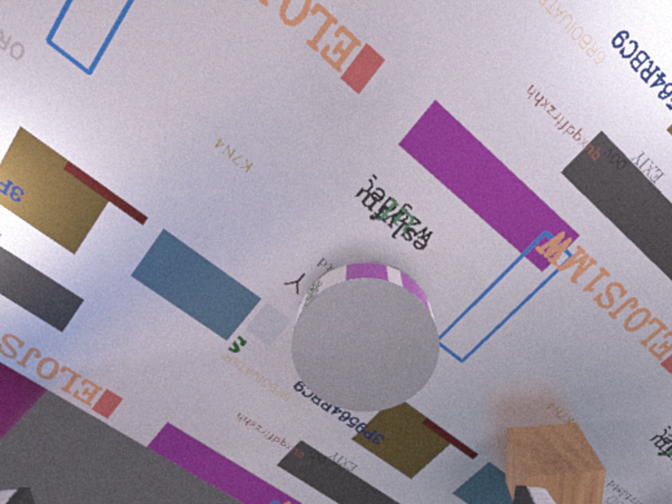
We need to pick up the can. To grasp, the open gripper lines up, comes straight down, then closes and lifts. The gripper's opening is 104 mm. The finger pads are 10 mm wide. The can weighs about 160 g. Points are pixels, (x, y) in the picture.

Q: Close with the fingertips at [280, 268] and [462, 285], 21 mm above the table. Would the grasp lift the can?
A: No.
